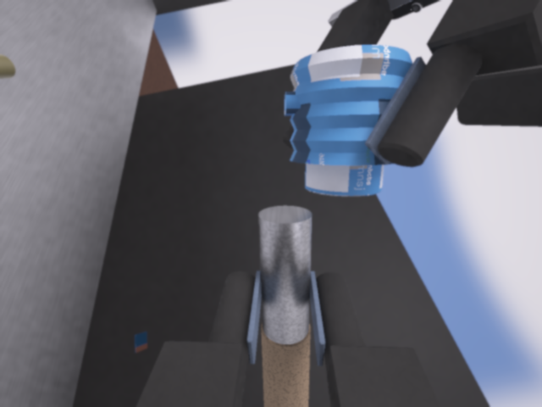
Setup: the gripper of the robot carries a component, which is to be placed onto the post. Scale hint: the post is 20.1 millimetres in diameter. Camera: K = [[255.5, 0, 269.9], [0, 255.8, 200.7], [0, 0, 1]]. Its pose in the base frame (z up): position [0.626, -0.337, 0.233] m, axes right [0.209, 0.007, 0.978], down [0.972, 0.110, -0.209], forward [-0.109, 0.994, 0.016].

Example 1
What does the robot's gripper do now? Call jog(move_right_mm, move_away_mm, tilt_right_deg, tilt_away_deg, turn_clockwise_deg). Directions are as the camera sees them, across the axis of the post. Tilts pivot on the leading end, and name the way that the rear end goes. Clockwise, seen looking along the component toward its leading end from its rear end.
jog(-21.5, -12.1, 0, -3, 0)
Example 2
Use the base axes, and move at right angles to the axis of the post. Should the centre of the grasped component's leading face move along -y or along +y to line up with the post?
-y
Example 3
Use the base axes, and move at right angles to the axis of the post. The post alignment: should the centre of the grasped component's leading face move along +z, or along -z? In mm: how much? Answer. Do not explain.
-z, 23.5 mm
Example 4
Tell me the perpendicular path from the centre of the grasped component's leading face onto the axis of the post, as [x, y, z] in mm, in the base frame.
[-1.3, -7.6, -23.5]
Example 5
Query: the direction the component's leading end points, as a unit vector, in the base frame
[0.92, 0.35, -0.19]
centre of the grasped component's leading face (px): (341,188)
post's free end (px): (285,213)
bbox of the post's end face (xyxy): [258, 205, 311, 223]
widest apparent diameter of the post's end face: 53 px
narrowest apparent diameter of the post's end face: 18 px
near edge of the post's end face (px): (281,223)
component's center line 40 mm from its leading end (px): (348,79)
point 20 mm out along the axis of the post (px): (284,160)
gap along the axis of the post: 7.4 mm
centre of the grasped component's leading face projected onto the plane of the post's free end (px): (340,205)
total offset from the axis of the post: 24.7 mm
